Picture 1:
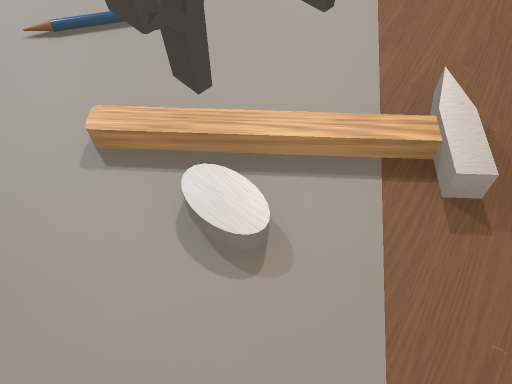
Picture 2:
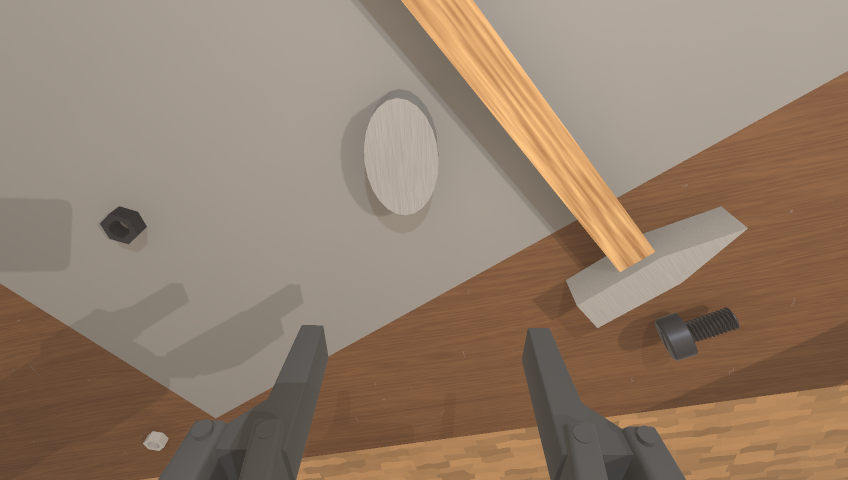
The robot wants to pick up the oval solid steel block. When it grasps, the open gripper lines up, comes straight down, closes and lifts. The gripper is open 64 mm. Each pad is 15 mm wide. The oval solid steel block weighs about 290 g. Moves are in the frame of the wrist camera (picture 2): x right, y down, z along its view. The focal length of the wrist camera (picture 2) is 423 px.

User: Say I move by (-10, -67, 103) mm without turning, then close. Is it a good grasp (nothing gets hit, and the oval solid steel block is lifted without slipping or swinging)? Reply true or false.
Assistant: true
